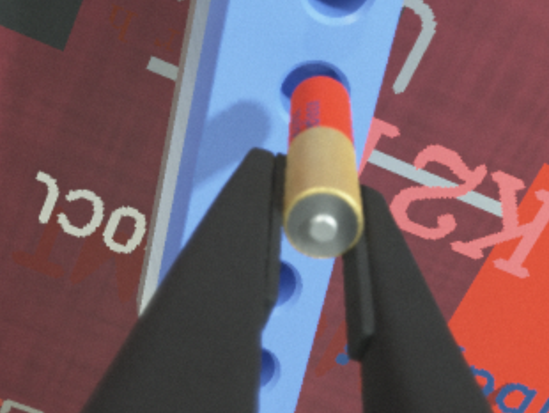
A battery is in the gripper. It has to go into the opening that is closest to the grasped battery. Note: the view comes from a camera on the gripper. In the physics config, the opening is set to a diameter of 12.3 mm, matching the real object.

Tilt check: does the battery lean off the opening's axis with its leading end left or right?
right
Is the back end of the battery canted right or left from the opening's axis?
left
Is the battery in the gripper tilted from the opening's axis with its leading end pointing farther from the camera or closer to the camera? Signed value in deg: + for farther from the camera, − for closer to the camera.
5
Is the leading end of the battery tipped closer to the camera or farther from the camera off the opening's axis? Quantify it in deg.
farther, 5 degrees
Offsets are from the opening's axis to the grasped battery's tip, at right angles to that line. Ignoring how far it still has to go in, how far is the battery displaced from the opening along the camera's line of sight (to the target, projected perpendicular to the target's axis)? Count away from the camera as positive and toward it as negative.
-4 mm
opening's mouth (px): (312, 96)
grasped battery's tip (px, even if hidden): (320, 103)
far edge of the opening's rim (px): (321, 123)
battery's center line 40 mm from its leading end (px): (322, 211)
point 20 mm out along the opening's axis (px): (327, 142)
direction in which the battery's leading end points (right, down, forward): [0.00, -0.34, 0.94]
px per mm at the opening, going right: 5.3
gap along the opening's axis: 12 mm
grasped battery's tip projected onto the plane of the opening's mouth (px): (311, 78)
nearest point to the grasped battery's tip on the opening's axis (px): (321, 122)
